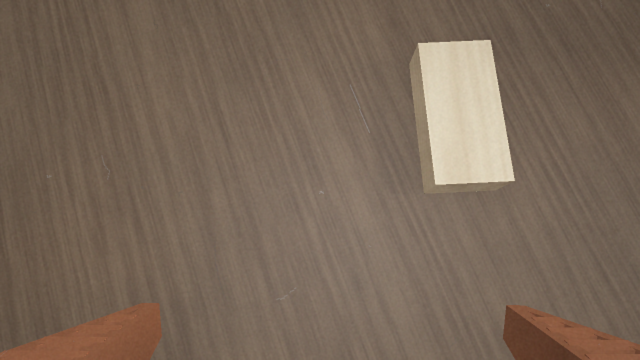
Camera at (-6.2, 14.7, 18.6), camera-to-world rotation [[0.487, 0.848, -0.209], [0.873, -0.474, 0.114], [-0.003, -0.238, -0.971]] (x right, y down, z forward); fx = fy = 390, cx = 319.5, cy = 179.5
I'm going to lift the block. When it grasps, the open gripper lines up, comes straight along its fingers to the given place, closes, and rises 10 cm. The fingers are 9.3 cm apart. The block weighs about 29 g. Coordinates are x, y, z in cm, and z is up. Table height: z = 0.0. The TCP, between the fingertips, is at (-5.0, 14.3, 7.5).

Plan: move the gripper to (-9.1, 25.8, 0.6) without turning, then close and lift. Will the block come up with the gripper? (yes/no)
yes
